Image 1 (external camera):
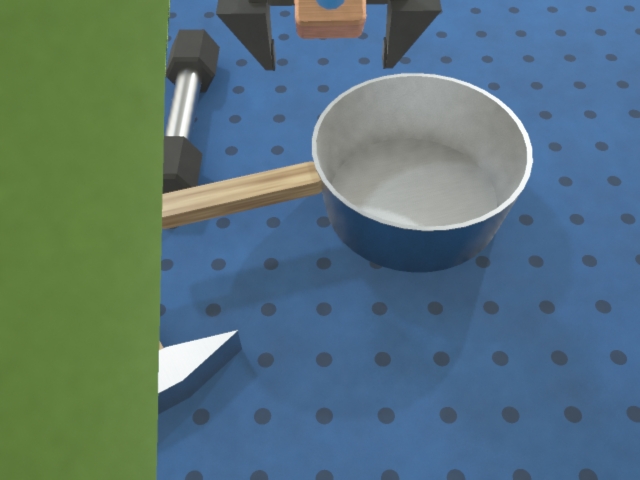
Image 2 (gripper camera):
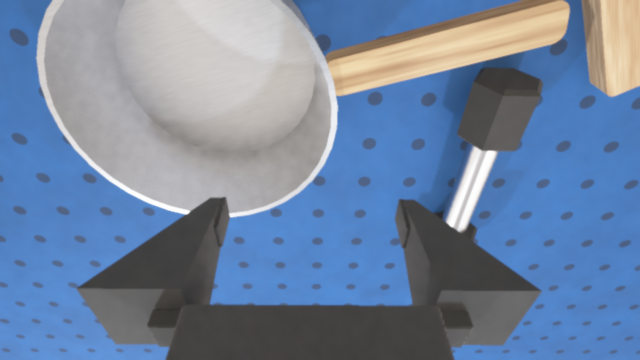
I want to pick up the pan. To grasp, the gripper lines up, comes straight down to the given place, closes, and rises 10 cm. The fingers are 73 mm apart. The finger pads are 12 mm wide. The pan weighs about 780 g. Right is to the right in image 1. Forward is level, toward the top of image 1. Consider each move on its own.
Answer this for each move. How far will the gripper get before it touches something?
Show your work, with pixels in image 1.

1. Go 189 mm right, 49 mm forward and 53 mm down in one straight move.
Path of the gripper's tip: (328, 64) to (568, 75)
Height above the table: 146 mm to 92 mm
Nothing is in the way.
Answer: All the way

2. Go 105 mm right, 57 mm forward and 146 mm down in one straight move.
Path of the gripper's tip: (328, 64) to (445, 153)
Height above the table: 146 mm to -1 mm
After 137 mm, a finger hits the pan at (489, 97).
Answer: About 137 mm

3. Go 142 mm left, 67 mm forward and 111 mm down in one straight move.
Path of the gripper's tip: (328, 64) to (168, 120)
Height above the table: 146 mm to 35 mm
Nothing is in the way.
Answer: All the way

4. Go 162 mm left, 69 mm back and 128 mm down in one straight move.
Path of the gripper's tip: (328, 64) to (123, 257)
Height above the table: 146 mm to 18 mm
After 139 mm, a finger hits the pan at (239, 199).
Answer: About 139 mm

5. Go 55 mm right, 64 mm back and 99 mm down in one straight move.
Path of the gripper's tip: (328, 64) to (403, 226)
Height above the table: 146 mm to 47 mm
After 103 mm, a finger hits the pan at (337, 197).
Answer: About 103 mm
